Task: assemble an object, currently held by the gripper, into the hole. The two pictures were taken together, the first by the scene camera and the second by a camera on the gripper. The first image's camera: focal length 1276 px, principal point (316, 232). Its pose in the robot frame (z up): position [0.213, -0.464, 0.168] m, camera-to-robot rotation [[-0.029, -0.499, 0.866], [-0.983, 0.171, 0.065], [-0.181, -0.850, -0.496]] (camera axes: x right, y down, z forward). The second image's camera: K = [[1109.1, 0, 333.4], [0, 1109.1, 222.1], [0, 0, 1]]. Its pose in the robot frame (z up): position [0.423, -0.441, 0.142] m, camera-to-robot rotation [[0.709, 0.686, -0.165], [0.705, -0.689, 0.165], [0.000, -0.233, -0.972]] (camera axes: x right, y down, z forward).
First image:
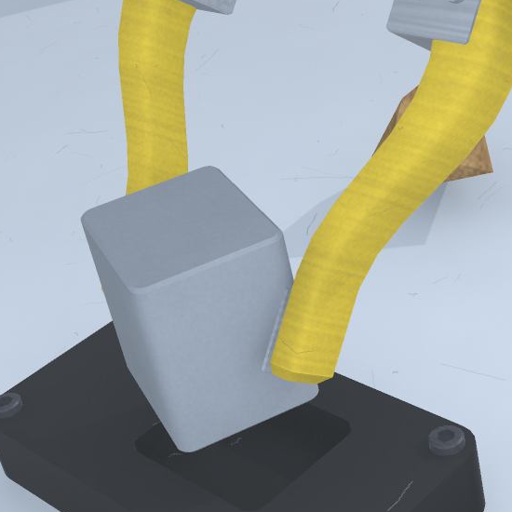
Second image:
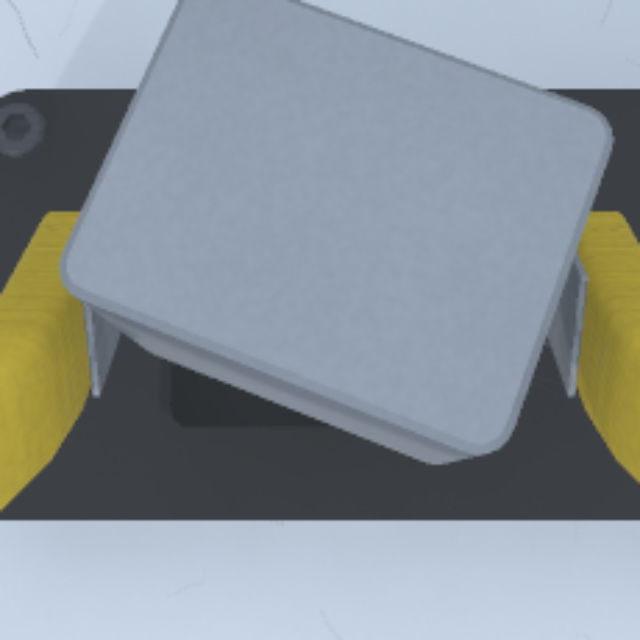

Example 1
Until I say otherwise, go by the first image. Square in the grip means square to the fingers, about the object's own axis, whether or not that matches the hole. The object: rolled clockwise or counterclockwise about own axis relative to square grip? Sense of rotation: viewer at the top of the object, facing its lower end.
Clockwise

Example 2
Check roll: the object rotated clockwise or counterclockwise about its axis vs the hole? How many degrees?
Clockwise, 21 deg

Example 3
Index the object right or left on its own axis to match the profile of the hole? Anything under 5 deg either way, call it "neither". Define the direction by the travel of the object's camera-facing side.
Right

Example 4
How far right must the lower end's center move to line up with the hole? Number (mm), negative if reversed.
1.0

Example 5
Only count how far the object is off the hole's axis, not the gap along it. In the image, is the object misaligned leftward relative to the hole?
Yes

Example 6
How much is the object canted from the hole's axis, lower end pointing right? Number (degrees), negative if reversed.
0

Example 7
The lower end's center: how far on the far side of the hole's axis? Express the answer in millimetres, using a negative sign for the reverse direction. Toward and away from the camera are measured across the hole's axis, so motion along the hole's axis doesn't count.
1.9

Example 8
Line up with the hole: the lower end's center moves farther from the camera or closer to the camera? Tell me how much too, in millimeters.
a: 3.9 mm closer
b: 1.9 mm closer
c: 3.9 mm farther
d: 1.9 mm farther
b
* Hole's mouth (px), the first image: (241, 436)
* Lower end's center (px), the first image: (220, 379)
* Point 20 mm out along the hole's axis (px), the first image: (218, 352)
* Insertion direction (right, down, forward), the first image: [0.18, 0.85, 0.50]
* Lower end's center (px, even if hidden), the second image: (338, 283)
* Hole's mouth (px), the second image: (318, 301)
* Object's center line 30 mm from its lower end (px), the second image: (339, 214)
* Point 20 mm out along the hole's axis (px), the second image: (316, 267)
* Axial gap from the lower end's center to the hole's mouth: 12.7 mm
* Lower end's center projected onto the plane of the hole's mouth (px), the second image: (337, 303)
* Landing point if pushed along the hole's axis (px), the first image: (234, 431)
